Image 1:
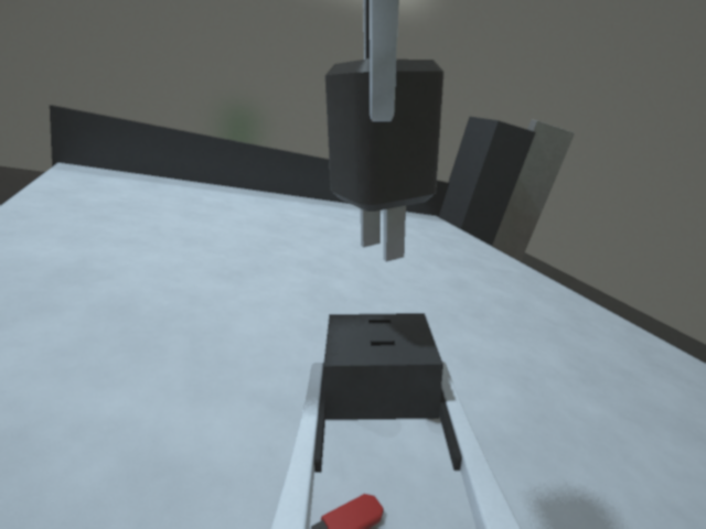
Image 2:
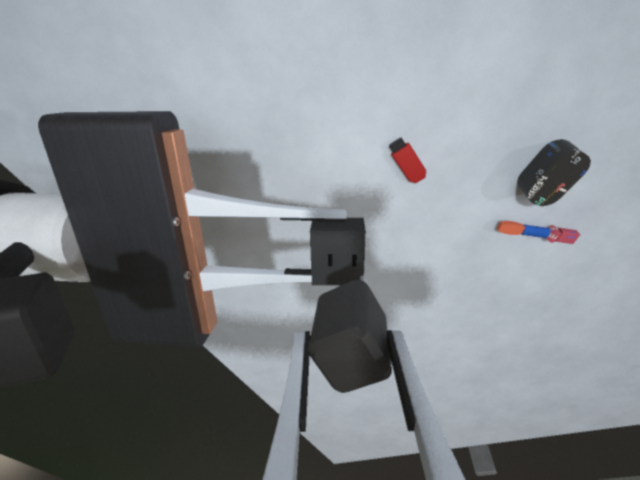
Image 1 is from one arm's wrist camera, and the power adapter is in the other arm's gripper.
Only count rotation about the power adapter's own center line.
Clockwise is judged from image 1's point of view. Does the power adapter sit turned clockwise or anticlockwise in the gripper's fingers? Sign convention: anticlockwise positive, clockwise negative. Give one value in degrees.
29
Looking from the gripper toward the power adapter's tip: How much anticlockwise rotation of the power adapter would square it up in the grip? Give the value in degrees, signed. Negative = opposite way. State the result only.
-29
